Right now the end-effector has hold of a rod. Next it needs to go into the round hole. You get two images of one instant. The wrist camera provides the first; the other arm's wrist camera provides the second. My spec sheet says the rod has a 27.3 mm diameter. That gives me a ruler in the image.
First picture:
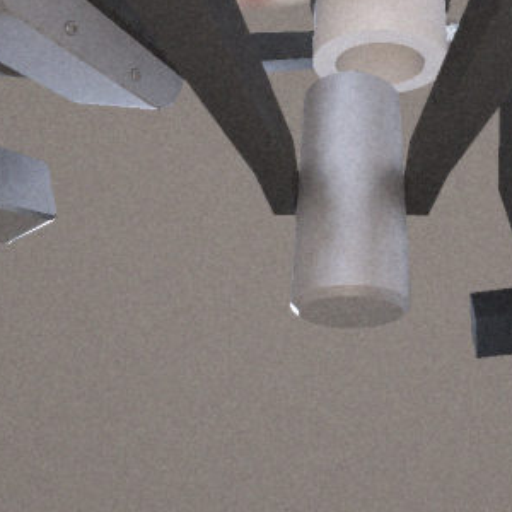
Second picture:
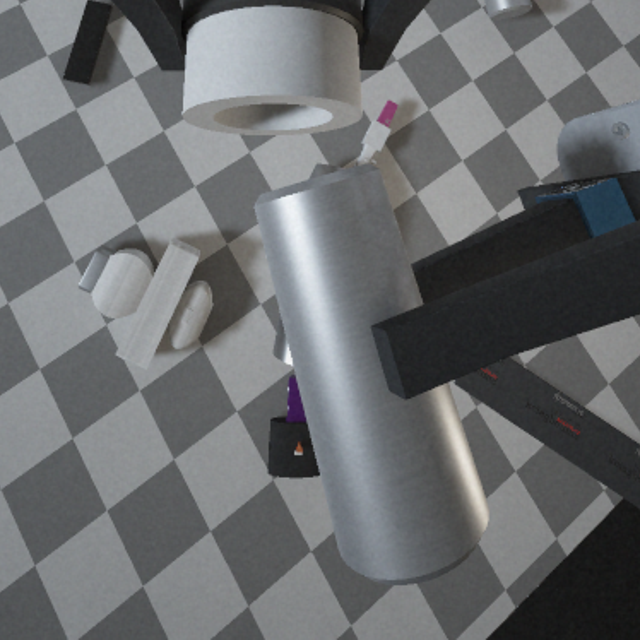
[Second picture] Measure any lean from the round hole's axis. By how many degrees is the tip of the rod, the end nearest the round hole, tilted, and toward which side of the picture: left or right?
15° to the left

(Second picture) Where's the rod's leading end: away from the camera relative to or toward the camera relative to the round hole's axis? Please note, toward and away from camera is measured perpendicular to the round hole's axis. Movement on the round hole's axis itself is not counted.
toward

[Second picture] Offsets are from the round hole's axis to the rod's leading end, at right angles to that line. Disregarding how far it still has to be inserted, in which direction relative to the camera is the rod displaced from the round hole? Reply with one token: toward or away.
toward

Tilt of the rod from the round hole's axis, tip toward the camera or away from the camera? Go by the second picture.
toward

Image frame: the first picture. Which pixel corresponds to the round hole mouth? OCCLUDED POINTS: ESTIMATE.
(380, 65)

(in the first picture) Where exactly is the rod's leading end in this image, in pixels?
(351, 99)

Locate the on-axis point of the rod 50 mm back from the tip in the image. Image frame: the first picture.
(351, 263)

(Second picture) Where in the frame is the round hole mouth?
(273, 118)

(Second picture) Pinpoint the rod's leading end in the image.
(314, 179)

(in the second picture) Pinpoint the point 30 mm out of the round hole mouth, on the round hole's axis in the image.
(273, 260)

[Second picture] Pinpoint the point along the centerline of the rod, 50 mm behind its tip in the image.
(392, 454)

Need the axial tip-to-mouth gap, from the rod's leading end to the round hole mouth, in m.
0.0144 m

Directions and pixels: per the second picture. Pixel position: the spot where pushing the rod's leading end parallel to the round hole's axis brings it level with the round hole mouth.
(312, 111)

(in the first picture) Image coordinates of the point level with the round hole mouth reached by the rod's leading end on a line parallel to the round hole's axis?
(352, 54)

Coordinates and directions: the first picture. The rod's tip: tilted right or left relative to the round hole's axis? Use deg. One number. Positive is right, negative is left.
-1
